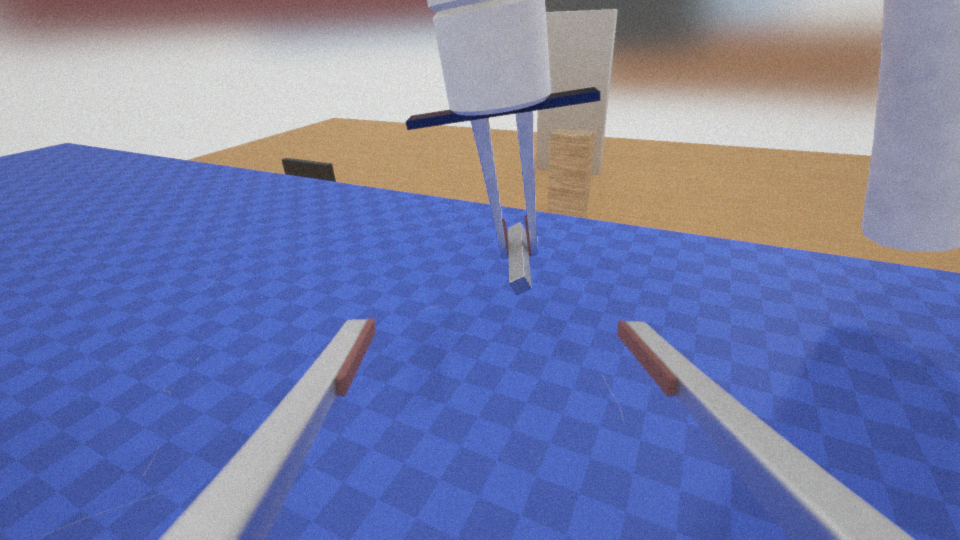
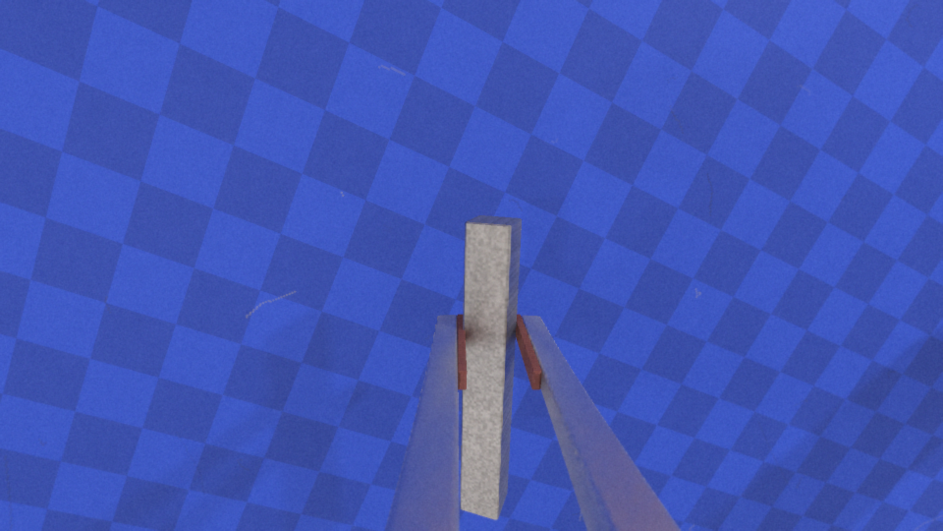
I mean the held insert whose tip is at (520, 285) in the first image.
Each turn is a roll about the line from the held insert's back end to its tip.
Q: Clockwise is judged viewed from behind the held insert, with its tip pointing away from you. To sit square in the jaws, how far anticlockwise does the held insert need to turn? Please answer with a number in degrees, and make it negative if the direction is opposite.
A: 21
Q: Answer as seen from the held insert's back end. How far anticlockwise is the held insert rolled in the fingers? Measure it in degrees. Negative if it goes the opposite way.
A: -21
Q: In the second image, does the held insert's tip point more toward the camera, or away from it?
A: Away
